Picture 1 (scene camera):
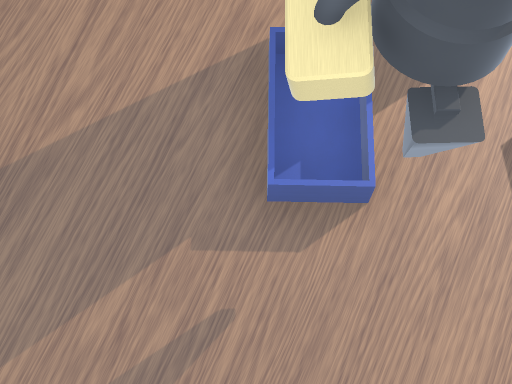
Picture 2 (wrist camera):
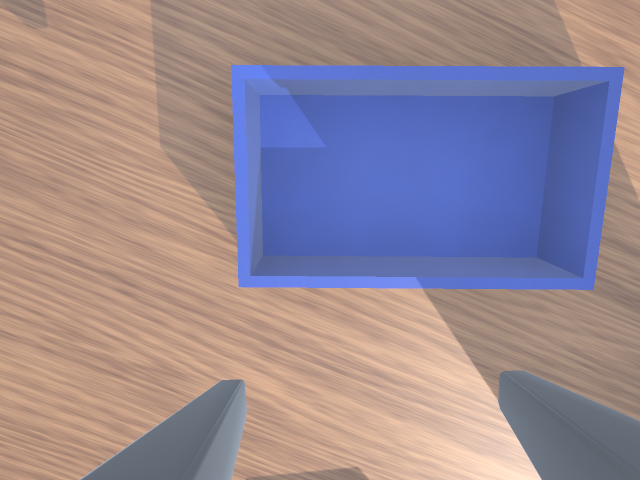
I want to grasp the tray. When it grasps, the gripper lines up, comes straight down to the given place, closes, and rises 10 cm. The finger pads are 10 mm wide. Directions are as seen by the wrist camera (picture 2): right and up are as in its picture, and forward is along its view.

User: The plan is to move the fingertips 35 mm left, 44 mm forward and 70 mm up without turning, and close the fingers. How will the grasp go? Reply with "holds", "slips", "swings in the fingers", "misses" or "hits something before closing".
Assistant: holds

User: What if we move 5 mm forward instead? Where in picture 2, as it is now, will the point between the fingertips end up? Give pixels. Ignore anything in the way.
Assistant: [369, 384]

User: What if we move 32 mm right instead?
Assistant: [503, 392]

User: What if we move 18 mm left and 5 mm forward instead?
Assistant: [298, 384]
